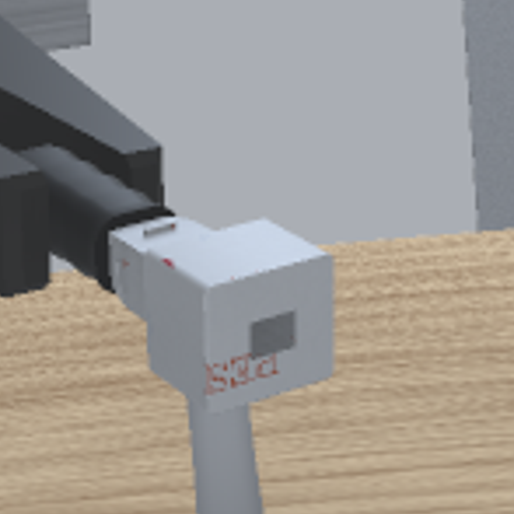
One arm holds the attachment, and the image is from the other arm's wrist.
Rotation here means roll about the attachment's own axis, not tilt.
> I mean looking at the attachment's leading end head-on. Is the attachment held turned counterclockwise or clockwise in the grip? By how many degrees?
2.8° counterclockwise
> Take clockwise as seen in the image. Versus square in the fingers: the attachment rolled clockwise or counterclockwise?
Counterclockwise
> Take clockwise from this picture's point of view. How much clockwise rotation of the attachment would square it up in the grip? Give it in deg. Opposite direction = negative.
2.8
